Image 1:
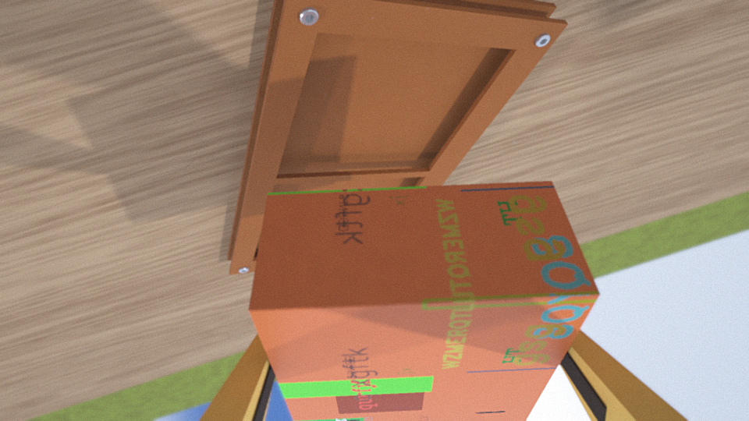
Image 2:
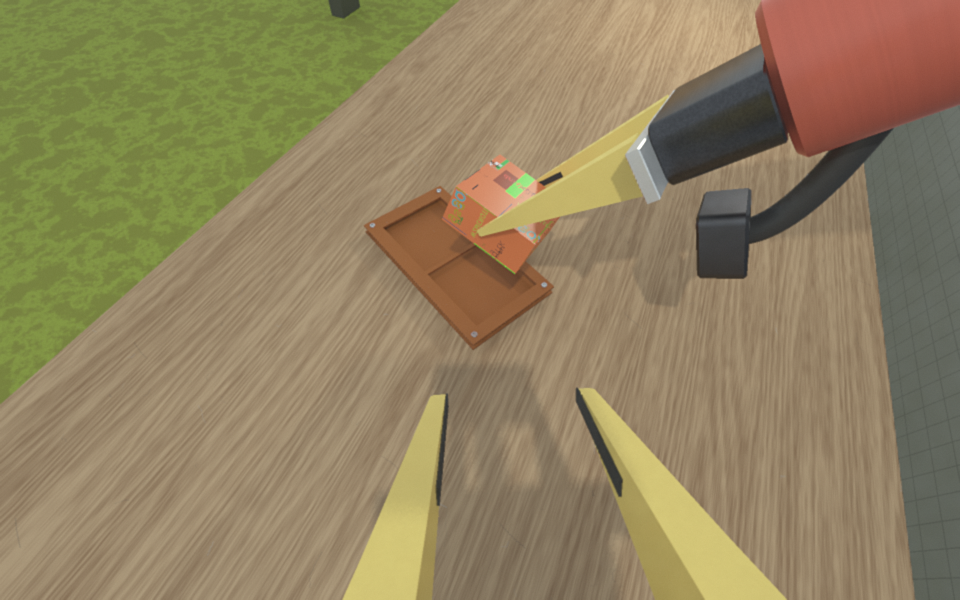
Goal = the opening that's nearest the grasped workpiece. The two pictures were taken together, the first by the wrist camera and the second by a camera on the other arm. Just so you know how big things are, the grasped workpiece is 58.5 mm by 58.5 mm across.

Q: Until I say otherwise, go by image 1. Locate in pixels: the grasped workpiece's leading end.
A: [406, 270]
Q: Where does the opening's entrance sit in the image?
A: [387, 119]
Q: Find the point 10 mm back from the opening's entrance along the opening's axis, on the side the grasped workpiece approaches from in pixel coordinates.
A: [396, 144]
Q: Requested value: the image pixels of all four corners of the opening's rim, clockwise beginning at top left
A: [317, 32], [516, 49], [429, 171], [275, 178]
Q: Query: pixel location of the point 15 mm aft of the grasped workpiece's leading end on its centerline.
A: [411, 323]
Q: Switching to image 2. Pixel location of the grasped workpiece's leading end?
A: [498, 226]
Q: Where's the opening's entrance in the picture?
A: [481, 279]
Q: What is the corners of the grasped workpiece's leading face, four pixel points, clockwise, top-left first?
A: [441, 219], [484, 185], [548, 232], [514, 274]
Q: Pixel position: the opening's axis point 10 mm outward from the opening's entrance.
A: [482, 270]
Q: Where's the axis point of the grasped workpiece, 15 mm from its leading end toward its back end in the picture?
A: [507, 210]
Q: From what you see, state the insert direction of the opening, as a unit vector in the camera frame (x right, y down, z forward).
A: [-0.02, 0.57, 0.82]
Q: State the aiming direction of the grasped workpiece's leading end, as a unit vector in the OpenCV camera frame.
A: [-0.37, 0.58, 0.73]
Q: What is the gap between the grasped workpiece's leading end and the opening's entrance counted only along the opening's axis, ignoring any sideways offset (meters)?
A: 0.0508
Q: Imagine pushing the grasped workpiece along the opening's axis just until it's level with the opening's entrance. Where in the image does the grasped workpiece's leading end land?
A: [494, 272]
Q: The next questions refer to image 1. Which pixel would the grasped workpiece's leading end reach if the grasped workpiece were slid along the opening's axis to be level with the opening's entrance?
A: [353, 115]
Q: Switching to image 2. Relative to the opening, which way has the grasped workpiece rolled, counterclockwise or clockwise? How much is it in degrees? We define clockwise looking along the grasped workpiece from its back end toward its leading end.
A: 19° counterclockwise
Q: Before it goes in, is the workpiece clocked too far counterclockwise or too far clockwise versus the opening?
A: counterclockwise
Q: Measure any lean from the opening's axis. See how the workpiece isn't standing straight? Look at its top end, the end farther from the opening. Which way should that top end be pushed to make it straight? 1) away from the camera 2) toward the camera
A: 2
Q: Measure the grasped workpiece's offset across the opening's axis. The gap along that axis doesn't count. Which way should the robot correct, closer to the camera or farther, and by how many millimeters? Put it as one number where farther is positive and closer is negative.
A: -7.0 mm
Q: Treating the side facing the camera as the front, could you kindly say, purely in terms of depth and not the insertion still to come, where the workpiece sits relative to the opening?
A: Behind it
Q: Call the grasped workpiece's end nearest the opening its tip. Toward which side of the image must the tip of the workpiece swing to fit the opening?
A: Right
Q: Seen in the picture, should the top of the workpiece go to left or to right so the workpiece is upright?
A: left
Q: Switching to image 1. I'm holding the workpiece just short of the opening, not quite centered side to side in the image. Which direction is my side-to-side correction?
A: Rightward.
